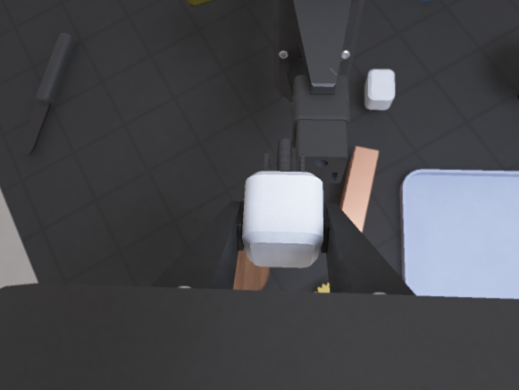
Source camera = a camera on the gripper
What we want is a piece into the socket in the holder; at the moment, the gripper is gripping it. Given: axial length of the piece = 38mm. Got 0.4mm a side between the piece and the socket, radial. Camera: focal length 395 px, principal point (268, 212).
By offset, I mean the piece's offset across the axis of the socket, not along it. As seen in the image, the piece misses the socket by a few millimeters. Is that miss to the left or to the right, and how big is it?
To the left, 13 mm

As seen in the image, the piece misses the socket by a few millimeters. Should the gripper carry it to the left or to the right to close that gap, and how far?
To the right, 13 mm

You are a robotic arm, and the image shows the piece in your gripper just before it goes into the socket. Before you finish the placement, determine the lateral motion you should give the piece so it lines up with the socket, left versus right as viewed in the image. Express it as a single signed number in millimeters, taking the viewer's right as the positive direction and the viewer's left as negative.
+13 mm

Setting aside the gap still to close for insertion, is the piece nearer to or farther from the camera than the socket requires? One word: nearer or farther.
nearer

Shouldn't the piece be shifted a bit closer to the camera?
No

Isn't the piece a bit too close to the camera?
Yes
